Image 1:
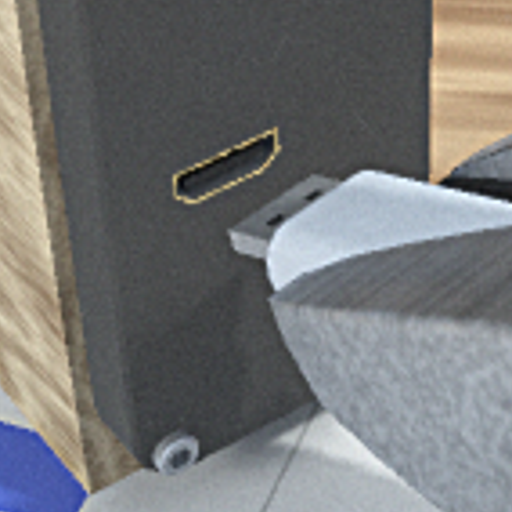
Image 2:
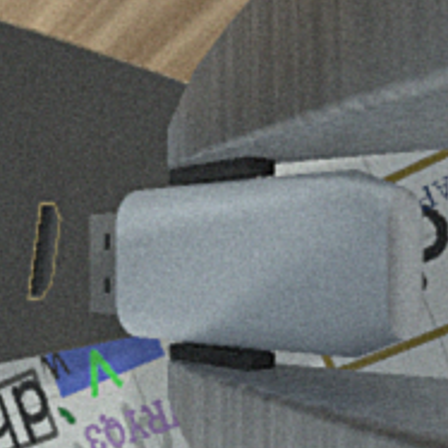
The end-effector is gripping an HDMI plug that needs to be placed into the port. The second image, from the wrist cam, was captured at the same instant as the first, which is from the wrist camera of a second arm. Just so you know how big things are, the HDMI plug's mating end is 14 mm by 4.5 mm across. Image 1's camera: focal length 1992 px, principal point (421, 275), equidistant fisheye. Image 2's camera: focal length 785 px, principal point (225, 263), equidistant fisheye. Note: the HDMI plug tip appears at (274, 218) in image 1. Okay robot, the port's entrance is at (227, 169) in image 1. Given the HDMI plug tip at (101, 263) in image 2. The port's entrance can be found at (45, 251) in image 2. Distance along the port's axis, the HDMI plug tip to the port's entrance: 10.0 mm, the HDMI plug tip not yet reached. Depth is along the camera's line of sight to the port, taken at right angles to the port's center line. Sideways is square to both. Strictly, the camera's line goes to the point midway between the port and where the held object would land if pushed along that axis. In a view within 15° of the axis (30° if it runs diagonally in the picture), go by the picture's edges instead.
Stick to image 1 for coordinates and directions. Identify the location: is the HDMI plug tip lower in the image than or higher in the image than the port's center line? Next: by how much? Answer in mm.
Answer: 0.4 mm lower
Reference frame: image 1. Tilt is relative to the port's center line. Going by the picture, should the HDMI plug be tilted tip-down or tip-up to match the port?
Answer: tip-up
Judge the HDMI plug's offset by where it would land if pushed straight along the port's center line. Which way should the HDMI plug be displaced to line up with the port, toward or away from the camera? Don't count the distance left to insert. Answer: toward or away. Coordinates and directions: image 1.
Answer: toward
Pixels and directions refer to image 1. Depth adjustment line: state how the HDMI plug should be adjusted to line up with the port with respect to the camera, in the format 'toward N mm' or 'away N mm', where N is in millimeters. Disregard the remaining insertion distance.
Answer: toward 0.8 mm
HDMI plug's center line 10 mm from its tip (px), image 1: (333, 234)
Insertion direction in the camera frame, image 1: [-0.61, -0.54, 0.58]
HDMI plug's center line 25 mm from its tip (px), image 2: (225, 263)
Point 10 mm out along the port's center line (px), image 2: (97, 264)
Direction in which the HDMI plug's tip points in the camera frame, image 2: [-0.72, 0.00, 0.70]
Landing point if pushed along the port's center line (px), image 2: (48, 251)
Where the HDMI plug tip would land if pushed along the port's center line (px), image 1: (227, 174)
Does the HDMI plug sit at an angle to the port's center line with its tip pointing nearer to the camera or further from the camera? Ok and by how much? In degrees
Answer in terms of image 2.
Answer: 20° further
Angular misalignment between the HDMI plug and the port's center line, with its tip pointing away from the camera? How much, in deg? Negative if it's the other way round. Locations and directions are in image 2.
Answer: +20
